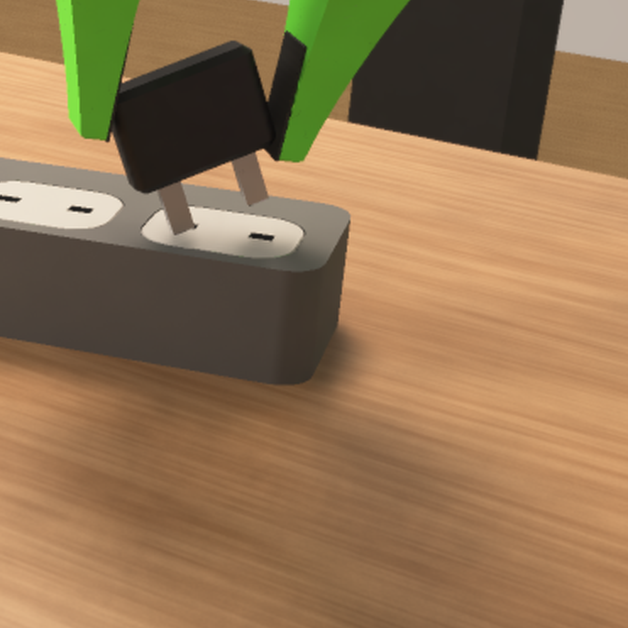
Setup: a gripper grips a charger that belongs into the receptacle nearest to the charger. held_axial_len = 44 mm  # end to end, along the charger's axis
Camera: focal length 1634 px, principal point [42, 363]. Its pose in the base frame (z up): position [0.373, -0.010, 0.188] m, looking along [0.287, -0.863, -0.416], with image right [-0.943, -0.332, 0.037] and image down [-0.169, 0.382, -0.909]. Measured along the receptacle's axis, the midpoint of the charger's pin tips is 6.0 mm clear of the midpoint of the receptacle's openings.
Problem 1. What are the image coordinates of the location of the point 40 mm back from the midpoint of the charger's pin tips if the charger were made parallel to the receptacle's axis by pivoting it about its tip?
[232, 73]
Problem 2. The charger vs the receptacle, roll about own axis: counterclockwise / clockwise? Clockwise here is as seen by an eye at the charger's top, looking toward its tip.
counterclockwise
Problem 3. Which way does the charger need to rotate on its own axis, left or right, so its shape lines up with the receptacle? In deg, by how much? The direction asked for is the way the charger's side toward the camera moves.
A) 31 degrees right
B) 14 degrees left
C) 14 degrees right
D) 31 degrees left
D
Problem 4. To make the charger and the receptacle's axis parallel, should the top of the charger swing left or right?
right
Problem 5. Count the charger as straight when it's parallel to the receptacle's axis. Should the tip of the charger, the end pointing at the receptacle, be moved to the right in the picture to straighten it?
No
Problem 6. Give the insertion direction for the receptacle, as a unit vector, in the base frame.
[0.00, 0.00, -1.00]
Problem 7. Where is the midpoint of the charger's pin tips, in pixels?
[219, 216]
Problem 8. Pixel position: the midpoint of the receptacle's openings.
[223, 230]
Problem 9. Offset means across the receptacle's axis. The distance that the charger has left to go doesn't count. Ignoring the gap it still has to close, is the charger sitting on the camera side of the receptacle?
Yes
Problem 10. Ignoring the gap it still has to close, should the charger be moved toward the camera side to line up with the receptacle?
No
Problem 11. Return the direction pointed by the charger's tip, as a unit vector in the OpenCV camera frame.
[0.32, 0.87, 0.38]
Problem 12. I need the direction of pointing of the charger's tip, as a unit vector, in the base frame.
[-0.34, -0.11, -0.93]
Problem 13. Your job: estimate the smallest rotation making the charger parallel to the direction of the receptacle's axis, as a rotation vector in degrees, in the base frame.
[6, -20, 0]
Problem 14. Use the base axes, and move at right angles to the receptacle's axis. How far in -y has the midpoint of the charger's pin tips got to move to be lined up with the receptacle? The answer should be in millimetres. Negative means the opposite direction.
5.1
